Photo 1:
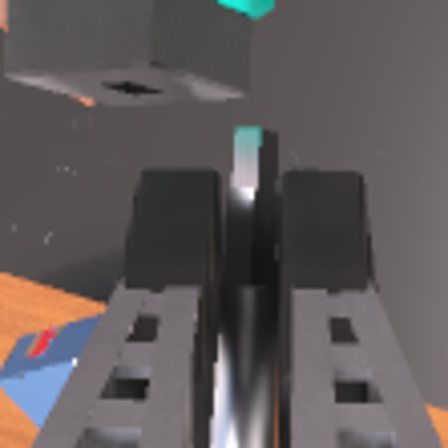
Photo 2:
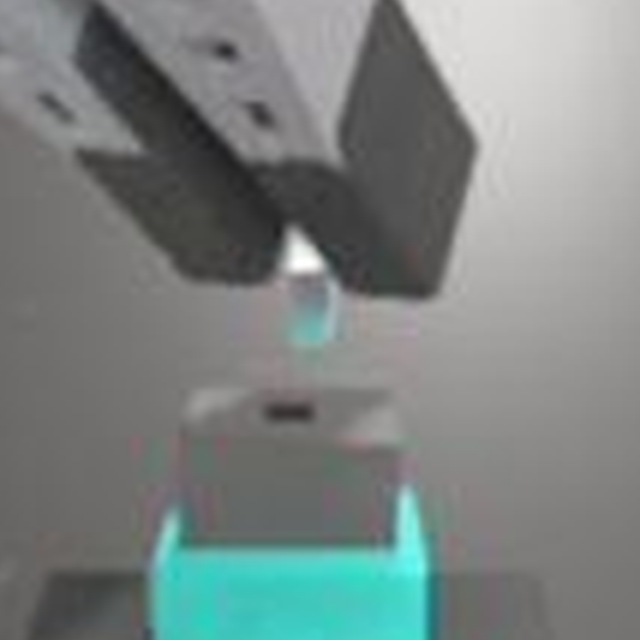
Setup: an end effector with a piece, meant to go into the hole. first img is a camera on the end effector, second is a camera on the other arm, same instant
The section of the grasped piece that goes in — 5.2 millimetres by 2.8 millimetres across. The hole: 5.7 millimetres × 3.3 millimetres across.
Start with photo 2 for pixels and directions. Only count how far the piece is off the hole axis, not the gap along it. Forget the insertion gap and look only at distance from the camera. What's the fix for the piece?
Move it toward the camera.

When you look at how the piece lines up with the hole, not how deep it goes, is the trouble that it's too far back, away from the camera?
Yes

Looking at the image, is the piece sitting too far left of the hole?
No

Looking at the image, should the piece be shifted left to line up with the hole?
Yes

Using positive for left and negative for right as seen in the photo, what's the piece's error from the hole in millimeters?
-2 mm
